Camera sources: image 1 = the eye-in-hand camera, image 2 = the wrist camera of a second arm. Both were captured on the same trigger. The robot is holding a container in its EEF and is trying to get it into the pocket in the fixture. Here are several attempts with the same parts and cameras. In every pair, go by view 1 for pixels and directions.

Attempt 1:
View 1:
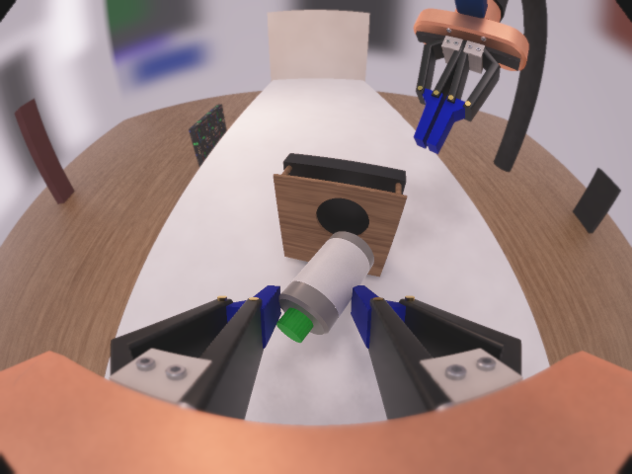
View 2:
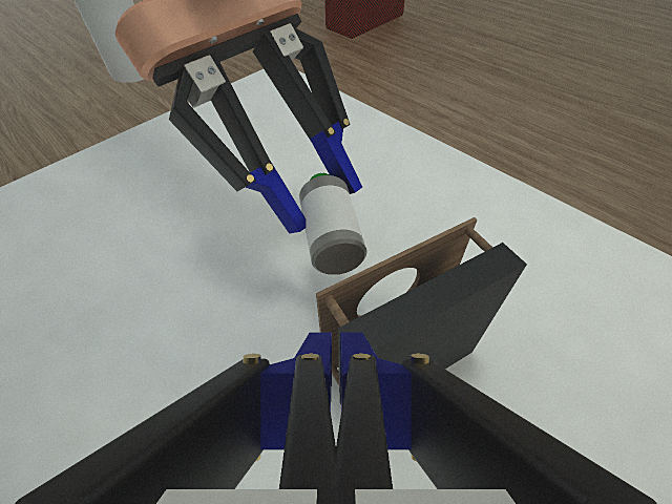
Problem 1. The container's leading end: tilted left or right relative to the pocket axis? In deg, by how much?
right, 19 deg
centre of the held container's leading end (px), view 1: (352, 250)
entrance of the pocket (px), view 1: (342, 220)
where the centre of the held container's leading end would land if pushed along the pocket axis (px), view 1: (358, 220)
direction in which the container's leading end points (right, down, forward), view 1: [0.56, -0.60, 0.58]
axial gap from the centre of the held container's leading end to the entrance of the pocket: 32.9 mm

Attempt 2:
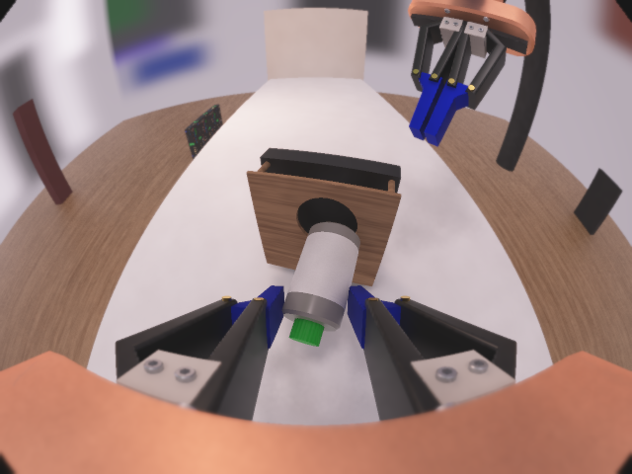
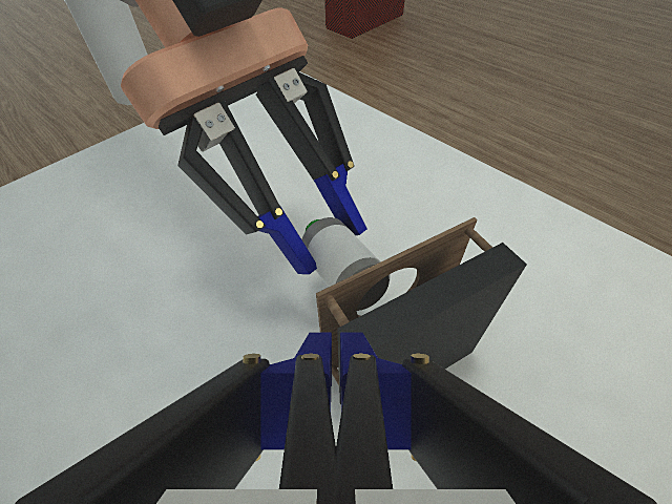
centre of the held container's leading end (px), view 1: (335, 236)
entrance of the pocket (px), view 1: (326, 223)
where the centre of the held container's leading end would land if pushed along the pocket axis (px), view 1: (337, 228)
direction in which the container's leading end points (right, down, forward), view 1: [0.27, -0.82, 0.50]
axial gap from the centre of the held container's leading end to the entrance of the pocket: 7.8 mm

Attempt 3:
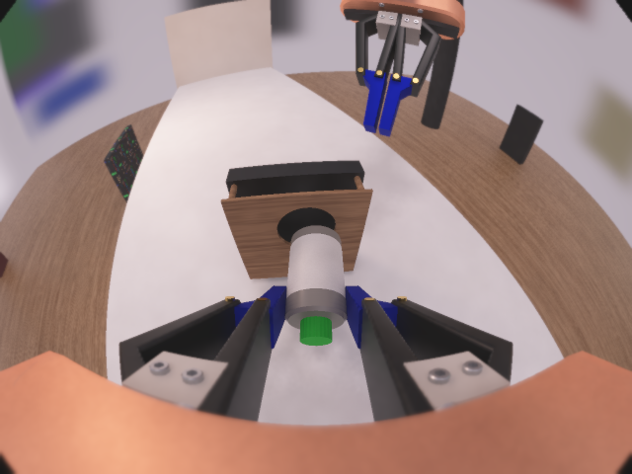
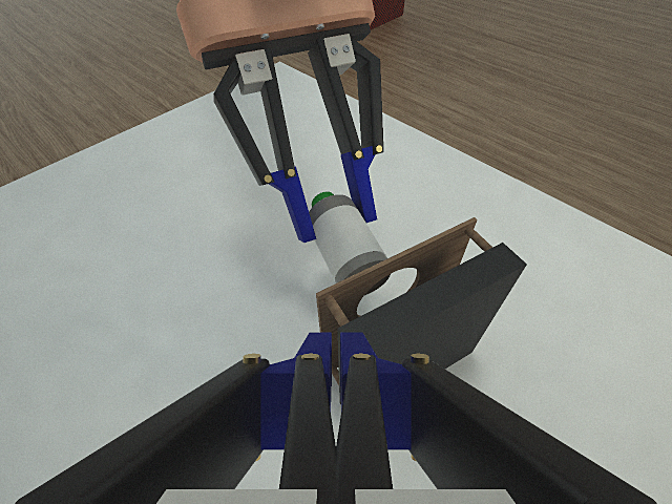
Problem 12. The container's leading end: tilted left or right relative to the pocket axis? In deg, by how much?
right, 6 deg
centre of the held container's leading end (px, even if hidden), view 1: (316, 241)
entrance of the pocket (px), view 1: (306, 229)
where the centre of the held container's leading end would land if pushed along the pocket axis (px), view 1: (314, 229)
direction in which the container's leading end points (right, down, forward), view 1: [0.00, -0.74, 0.68]
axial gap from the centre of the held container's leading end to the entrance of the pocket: 11.7 mm
